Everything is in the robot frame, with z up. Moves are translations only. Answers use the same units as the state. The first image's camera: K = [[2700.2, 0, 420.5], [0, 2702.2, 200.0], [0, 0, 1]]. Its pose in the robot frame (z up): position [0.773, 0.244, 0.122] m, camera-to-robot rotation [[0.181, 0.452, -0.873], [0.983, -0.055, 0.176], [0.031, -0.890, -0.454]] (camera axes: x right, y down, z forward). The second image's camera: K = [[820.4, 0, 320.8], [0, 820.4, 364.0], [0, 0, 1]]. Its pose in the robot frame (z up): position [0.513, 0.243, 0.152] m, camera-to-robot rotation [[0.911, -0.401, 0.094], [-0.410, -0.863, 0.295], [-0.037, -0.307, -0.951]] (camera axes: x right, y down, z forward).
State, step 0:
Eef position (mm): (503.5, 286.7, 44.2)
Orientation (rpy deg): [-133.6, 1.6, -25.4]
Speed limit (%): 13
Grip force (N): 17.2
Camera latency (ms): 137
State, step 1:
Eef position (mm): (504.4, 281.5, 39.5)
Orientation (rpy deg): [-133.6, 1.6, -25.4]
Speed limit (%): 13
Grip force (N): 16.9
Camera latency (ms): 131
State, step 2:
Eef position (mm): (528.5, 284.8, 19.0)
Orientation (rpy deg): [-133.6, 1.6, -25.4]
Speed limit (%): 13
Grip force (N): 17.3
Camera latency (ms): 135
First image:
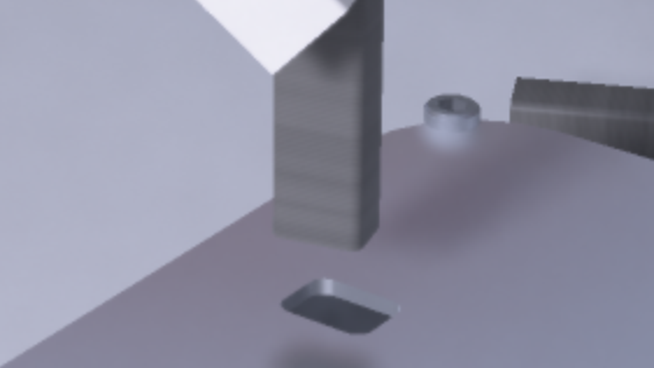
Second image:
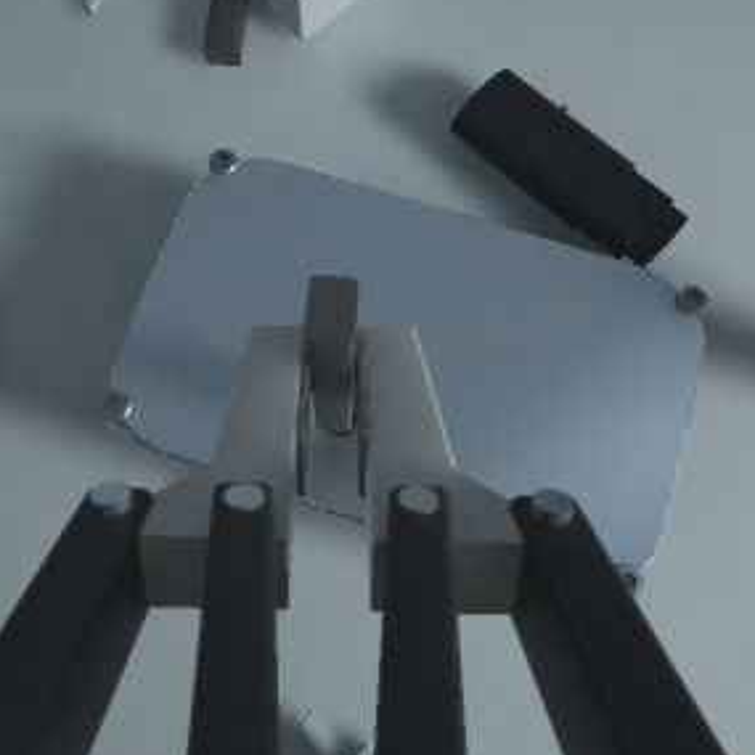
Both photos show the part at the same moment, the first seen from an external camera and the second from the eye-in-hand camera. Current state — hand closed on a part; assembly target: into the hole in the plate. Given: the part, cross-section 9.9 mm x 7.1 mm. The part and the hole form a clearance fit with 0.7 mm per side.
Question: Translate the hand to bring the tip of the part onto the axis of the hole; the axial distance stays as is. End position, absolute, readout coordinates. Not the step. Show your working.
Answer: Now at (528.5, 284.8, 19.0)
Move by (1.5, 1.4, 0.0)
x: 528.5 + 1.5 = 530.0
y: 284.8 + 1.4 = 286.2
z: 19.0 + 0.0 = 19.0
Answer: (530.0, 286.2, 19.0)
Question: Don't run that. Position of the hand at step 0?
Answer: (503.5, 286.7, 44.2)
